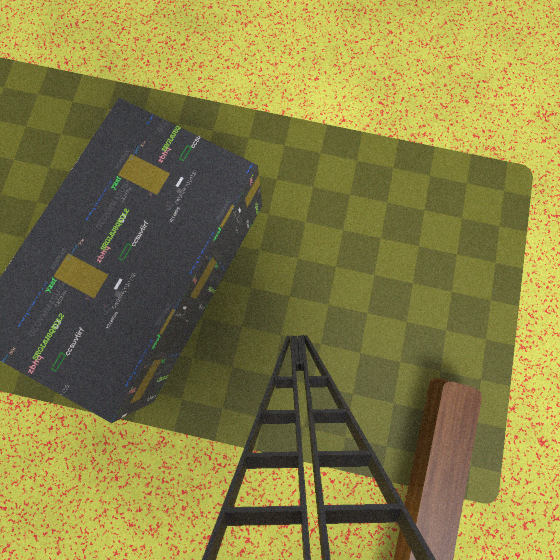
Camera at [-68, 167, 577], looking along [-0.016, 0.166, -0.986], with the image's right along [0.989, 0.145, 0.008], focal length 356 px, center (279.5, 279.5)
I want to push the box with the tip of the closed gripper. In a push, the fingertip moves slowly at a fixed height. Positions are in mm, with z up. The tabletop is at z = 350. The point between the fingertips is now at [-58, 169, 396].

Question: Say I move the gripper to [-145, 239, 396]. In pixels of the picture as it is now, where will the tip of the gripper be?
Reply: [154, 185]

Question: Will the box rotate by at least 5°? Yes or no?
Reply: Yes

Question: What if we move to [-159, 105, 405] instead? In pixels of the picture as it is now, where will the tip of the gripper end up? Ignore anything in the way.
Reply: [56, 450]

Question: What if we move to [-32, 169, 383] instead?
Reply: [344, 346]
